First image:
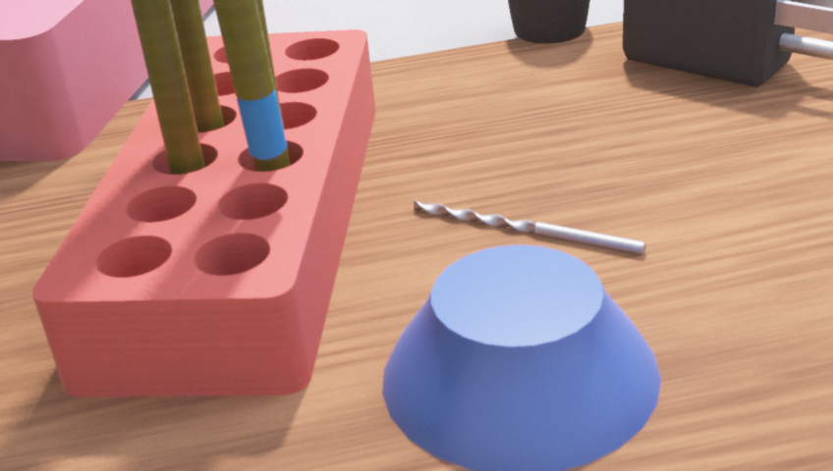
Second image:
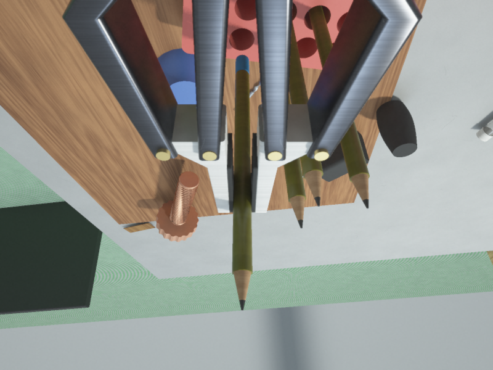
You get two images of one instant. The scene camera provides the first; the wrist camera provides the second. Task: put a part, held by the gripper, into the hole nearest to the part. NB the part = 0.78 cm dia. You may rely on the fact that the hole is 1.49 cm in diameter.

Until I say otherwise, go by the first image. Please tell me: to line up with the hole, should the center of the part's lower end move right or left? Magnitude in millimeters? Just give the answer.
Left, 5.0 mm
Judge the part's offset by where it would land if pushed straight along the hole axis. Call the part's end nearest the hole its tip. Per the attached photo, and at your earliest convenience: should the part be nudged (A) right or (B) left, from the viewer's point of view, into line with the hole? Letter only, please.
B
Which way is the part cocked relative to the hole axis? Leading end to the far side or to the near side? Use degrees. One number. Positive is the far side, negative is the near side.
+2
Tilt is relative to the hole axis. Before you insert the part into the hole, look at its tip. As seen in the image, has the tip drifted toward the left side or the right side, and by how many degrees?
The right side, 2 degrees
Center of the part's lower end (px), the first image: (268, 152)
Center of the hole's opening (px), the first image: (252, 201)
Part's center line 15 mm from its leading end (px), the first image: (254, 87)
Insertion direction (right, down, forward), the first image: [0.08, 0.84, 0.54]
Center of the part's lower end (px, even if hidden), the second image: (242, 59)
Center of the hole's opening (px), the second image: (241, 39)
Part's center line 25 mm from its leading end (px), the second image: (242, 88)
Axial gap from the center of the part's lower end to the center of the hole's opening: 11.0 mm
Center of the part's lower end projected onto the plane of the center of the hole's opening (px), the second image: (241, 47)
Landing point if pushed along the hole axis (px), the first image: (276, 198)
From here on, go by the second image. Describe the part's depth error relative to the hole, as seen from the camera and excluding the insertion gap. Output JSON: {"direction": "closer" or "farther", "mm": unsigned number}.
{"direction": "farther", "mm": 5.0}
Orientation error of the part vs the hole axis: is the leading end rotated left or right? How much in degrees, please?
Right, 3°
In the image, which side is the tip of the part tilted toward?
Right
